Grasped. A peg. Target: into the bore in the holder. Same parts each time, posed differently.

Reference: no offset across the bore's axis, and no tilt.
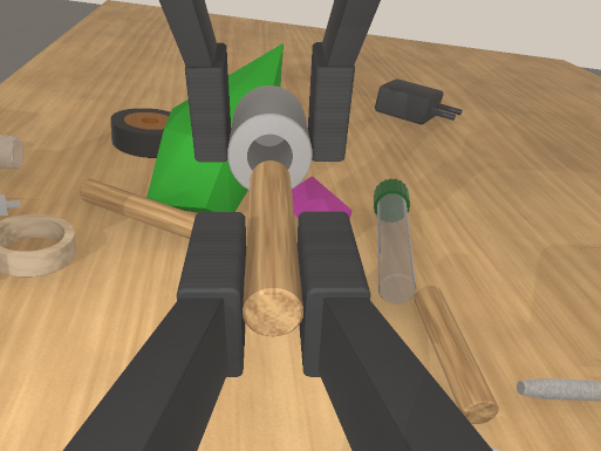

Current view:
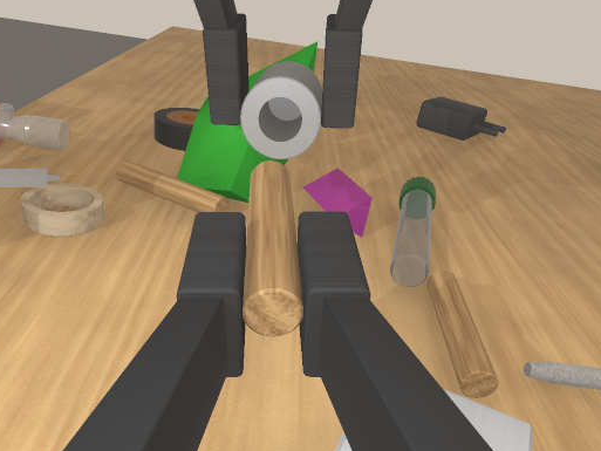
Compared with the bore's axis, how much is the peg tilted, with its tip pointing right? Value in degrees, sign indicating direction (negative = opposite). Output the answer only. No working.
-7.5
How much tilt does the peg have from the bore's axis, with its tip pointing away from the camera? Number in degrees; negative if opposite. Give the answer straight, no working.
-1.5

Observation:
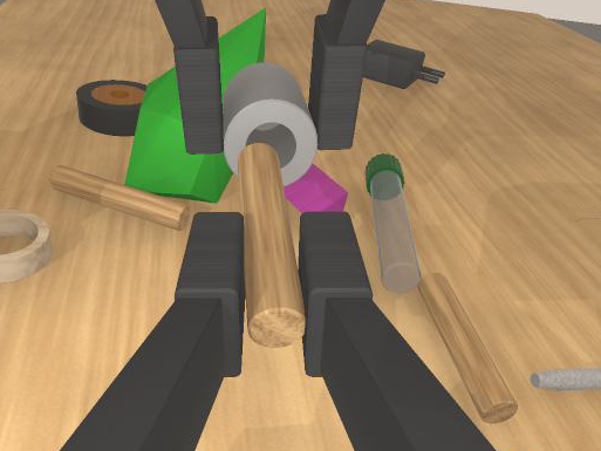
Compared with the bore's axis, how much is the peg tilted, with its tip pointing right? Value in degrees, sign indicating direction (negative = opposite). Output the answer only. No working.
0.7
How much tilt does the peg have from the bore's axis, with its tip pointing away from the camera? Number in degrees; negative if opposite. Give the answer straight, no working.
-4.6
